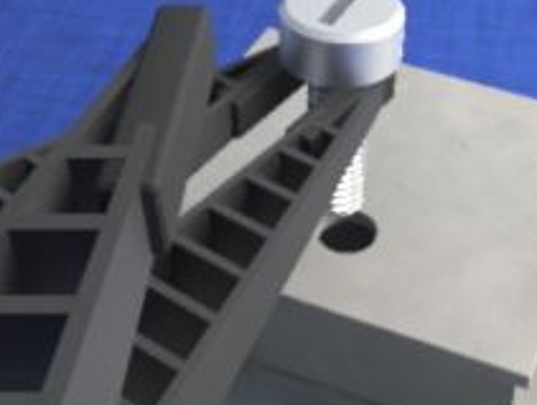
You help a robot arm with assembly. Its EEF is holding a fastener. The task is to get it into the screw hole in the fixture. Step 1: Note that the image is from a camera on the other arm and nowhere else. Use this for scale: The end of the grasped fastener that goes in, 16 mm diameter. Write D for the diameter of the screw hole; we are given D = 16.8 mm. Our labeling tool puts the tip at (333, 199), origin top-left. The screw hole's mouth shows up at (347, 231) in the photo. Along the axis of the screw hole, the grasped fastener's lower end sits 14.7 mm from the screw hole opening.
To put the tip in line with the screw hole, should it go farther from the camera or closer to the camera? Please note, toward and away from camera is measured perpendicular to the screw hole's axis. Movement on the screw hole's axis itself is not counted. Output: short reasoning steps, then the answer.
Tip at (333, 199), screw hole at (347, 231)
Gap along the axis ≈ 14.7 mm
Pushed straight in, it lands at (333, 238)
Its miss has a component of 7.1 px closer to the camera
Scale that way ≈ 2.65 px/mm
Offset = 7.1 / 2.65 = 2.7 mm
Answer: farther
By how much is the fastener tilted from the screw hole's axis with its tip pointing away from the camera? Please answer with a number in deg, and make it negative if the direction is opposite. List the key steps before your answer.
If it were straight, the fastener would be seen about 46° from end-on
It's seen about 50° from end-on
Its top leans 50 - 46 = 4° farther from the camera, so its tip points closer to the camera
Answer: -4
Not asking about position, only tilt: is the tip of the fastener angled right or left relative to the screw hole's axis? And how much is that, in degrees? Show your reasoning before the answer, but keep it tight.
Tip at (333, 199)
50 mm back along its center line: (340, 41)
If it were straight, that would be at (334, 48)
The difference has a component of 5.8 px right
At about 4.1 px/mm, that's 5.8 / 4.1 = 1.4 mm
Its top leans asin(1.4 / 50) = 2° that way, so its tip points left
Answer: 2 deg left
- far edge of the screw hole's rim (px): (347, 209)
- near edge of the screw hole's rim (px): (347, 253)
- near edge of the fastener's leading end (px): (333, 217)
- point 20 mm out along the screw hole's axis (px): (348, 177)
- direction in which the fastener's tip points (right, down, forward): [-0.08, 0.86, 0.50]
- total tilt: 4 deg
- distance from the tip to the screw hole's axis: 4.7 mm
